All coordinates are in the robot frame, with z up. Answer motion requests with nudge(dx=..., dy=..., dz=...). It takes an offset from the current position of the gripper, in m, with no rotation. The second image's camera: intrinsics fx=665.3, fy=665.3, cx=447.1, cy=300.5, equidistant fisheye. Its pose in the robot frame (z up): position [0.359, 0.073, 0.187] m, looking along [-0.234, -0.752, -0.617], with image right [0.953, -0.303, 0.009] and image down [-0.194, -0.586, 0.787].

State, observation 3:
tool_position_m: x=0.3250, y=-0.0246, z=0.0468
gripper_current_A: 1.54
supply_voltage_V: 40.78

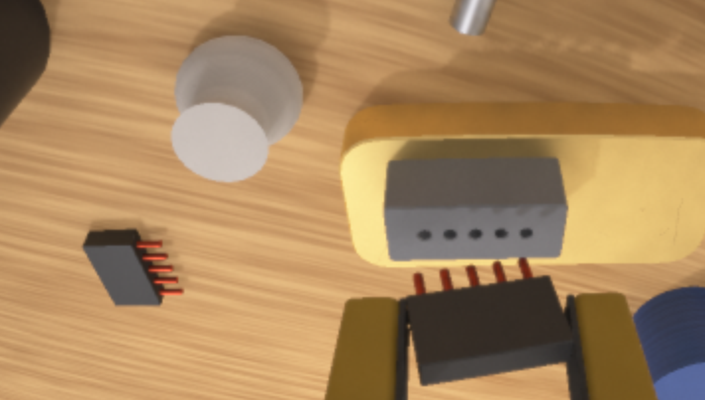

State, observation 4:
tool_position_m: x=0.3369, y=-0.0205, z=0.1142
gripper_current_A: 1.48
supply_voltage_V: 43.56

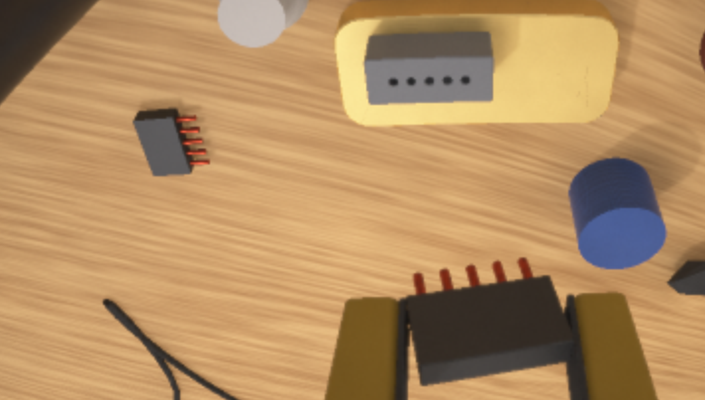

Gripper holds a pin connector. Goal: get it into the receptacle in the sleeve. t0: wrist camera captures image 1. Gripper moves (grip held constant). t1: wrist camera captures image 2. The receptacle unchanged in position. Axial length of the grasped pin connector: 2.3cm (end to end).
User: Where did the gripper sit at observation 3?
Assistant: x=0.3250, y=-0.0246, z=0.0468
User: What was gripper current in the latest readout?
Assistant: 1.48 A
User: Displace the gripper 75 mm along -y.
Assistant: nudge(dx=0.0000, dy=-0.0750, dz=0.0000)
